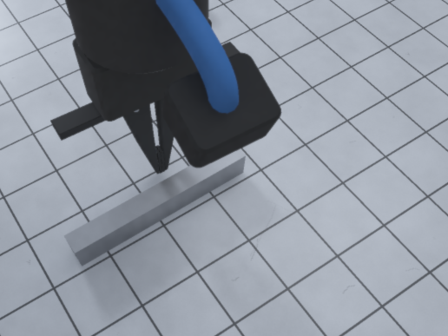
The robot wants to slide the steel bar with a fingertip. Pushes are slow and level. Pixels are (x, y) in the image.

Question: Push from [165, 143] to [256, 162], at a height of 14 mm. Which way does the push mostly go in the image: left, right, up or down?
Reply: right

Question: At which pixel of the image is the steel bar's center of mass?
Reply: [159, 202]

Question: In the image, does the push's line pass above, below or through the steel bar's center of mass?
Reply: Above it

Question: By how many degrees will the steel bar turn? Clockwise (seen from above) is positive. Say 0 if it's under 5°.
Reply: 13
